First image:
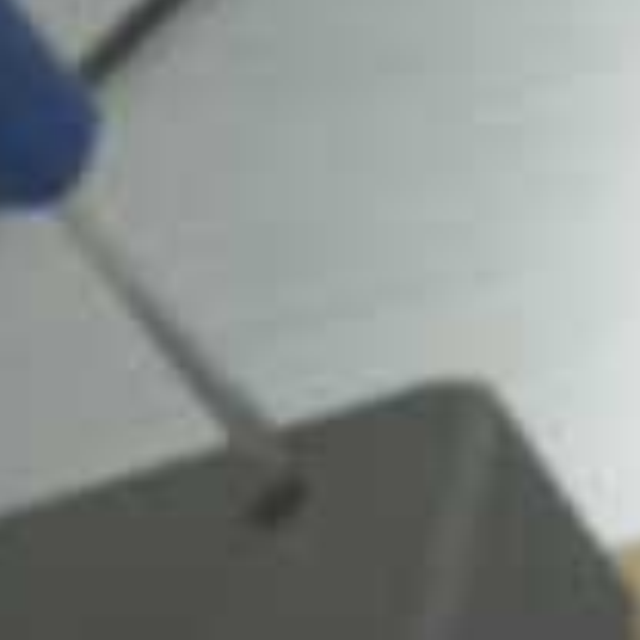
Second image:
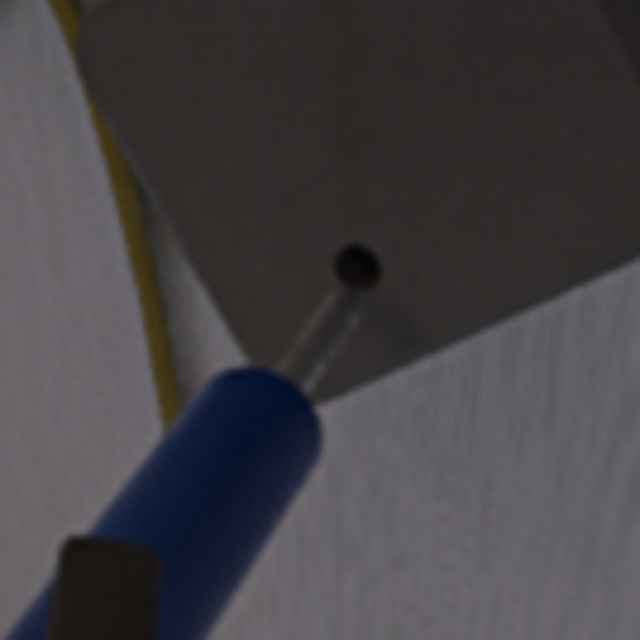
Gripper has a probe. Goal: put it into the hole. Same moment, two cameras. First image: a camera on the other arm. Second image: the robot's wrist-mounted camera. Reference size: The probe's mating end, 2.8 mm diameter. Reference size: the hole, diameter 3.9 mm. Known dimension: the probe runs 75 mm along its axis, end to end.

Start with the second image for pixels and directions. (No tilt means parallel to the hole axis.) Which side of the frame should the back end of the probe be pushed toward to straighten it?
Left

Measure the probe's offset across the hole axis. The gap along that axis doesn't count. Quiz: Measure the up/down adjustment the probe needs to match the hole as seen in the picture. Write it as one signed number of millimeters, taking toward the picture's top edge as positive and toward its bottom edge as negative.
+1.7 mm
